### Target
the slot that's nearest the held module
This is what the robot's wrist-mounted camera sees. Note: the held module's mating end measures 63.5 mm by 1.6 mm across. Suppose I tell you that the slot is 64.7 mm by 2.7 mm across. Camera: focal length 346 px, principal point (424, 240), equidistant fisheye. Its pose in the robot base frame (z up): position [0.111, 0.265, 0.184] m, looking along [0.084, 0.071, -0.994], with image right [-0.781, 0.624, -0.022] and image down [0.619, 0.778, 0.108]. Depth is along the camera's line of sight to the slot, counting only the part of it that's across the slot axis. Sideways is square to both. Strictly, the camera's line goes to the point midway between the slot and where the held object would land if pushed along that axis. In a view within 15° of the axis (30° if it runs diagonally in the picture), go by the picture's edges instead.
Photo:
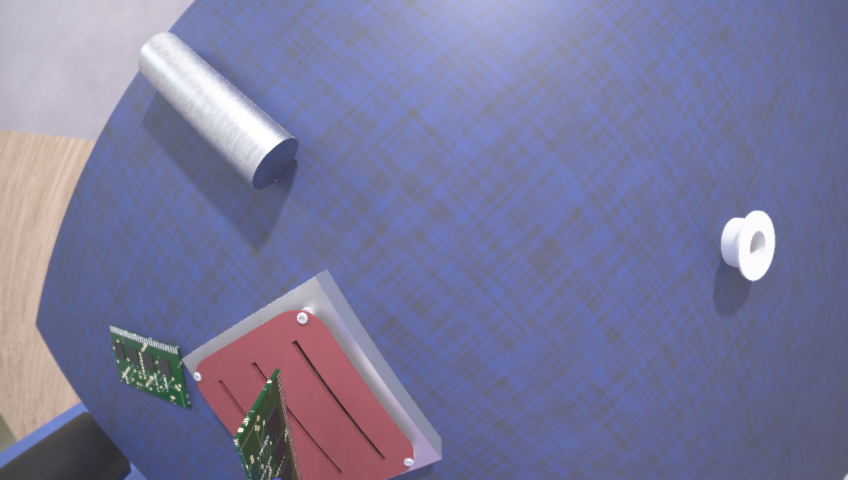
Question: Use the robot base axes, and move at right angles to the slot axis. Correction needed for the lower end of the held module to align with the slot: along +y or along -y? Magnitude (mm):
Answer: 1.5 mm +y

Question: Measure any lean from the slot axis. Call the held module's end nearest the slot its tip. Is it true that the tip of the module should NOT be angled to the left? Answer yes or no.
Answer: yes

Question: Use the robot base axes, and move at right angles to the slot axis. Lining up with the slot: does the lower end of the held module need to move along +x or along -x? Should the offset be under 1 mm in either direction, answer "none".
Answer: none

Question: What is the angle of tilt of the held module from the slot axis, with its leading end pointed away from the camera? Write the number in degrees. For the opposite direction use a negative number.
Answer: -3

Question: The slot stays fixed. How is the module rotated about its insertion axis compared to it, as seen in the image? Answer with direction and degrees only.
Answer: clockwise 33 degrees

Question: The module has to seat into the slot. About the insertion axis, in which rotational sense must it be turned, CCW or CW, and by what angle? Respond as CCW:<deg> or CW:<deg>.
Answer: CCW:33

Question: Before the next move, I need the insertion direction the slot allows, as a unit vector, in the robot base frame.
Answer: [0.00, 0.00, -1.00]

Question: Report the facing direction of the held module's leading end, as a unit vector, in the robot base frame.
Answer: [-0.01, -0.11, -0.99]

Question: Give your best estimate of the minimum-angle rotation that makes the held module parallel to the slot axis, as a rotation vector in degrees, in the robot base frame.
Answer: [6, 0, 0]

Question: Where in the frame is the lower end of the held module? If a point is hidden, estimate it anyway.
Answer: (289, 431)

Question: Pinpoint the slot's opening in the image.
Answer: (297, 423)

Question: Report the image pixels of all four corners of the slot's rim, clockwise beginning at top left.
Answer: (250, 364), (255, 362), (343, 473), (338, 474)

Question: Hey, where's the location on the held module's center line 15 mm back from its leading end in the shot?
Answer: (278, 456)

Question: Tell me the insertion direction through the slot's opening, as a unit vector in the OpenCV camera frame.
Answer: [0.02, -0.11, 0.99]

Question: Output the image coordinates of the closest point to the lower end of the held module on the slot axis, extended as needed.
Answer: (291, 433)

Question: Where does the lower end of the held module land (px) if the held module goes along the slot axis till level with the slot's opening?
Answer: (295, 421)

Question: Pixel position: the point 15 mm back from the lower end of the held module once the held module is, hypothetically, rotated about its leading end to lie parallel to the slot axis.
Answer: (275, 453)
